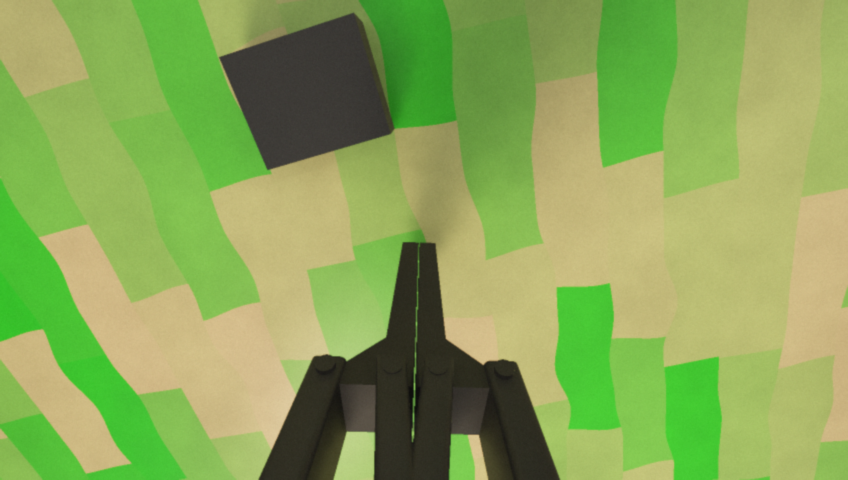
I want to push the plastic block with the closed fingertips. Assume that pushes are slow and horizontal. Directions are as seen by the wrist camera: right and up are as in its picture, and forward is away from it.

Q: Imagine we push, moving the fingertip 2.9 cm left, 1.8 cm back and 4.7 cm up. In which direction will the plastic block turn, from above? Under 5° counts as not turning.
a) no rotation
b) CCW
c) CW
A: a

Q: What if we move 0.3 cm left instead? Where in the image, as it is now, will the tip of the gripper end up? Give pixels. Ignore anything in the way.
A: (409, 265)
